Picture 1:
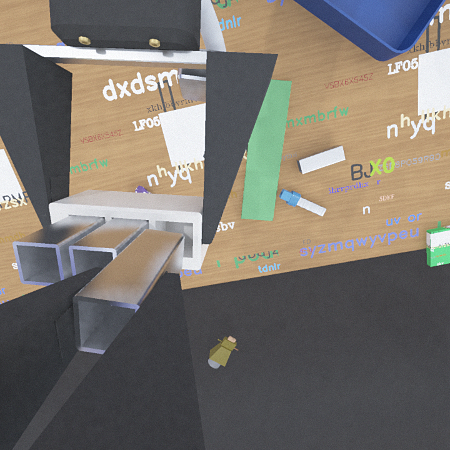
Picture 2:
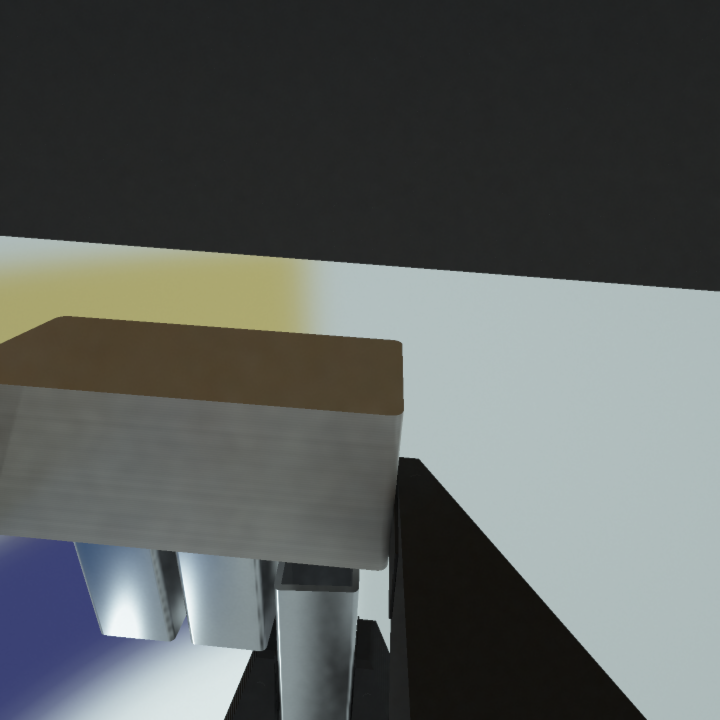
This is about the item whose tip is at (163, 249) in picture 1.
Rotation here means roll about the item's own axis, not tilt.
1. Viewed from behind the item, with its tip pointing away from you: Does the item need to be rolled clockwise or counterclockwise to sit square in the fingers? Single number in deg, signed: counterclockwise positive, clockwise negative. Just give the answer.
4

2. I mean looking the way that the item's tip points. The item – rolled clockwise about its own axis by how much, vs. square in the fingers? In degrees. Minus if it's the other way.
4
